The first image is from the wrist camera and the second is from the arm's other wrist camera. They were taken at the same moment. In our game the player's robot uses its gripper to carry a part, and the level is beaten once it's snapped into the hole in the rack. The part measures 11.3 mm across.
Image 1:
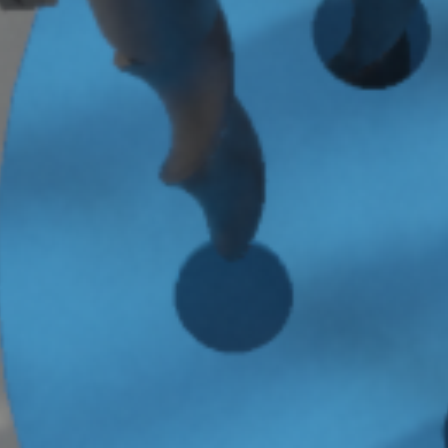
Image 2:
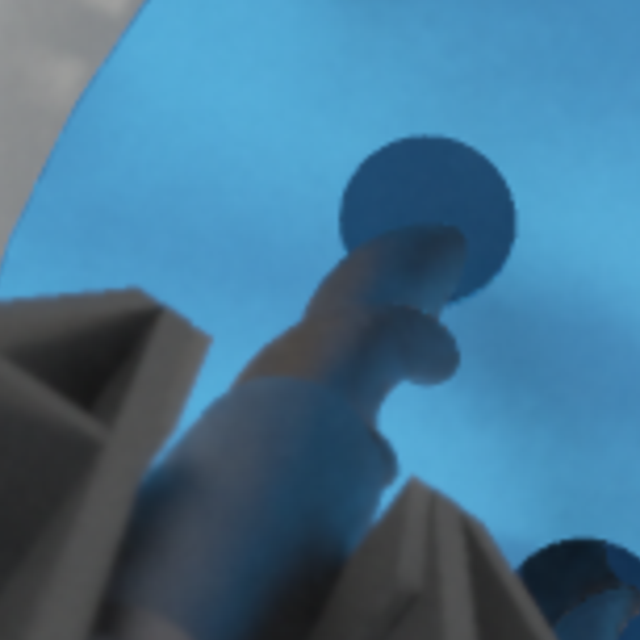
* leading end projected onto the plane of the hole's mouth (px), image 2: (427, 215)
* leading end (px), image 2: (416, 288)
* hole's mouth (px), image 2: (427, 223)
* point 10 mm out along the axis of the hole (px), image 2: (423, 251)
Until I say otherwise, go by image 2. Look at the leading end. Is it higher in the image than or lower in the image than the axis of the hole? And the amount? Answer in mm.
higher, 0.6 mm
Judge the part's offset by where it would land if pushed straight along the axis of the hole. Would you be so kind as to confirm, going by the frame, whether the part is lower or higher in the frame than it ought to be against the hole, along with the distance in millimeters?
Higher, 0.6 mm
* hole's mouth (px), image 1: (233, 294)
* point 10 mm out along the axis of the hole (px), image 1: (232, 264)
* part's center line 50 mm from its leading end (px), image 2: (291, 463)
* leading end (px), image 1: (227, 213)
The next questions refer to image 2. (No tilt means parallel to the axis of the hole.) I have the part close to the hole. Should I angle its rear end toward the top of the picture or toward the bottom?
Bottom
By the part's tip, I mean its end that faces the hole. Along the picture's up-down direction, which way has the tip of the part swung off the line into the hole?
Downward
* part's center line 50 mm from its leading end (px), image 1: (159, 12)
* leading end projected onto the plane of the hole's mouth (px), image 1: (229, 290)
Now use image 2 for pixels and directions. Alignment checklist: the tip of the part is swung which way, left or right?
right
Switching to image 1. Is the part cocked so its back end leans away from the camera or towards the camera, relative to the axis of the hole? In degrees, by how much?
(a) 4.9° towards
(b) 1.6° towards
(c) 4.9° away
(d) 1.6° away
b
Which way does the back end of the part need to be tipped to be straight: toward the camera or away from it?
The back end needs to be tipped away from the camera.
